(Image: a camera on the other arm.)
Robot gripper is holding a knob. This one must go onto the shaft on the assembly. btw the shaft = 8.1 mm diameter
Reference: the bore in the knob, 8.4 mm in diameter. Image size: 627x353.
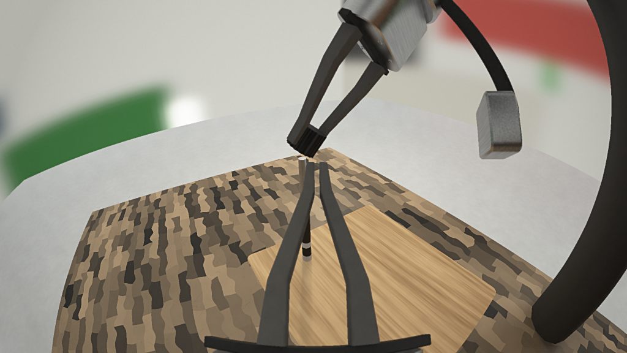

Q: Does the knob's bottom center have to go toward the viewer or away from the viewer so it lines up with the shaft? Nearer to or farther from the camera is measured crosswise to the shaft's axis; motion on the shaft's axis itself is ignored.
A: Away
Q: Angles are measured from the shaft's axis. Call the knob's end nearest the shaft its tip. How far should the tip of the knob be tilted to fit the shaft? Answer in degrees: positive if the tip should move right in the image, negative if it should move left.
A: +35°
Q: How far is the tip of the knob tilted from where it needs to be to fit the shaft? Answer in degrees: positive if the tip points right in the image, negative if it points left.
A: -35°
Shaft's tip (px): (302,158)
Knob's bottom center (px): (300,148)
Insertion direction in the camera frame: [0.02, 0.89, 0.46]
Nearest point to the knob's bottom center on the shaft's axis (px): (301,144)
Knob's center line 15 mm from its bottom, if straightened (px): (299,133)
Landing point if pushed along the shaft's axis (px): (300,162)
